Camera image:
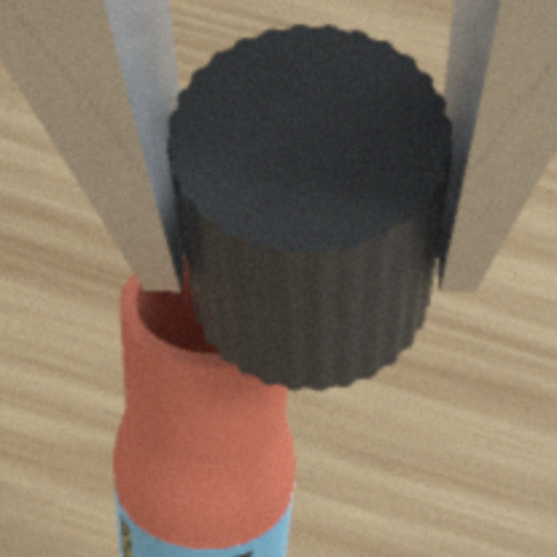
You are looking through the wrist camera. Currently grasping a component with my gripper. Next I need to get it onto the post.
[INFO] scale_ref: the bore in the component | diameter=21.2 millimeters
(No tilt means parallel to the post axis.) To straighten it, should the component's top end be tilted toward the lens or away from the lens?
Away from the lens, 14 degrees.
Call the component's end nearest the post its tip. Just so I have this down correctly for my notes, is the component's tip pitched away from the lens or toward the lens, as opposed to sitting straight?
Away
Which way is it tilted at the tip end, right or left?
right
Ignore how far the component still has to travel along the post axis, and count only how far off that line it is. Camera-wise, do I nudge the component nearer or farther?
farther
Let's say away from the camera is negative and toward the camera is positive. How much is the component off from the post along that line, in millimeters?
+3.4 mm
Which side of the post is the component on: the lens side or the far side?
the lens side
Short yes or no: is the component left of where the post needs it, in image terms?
No
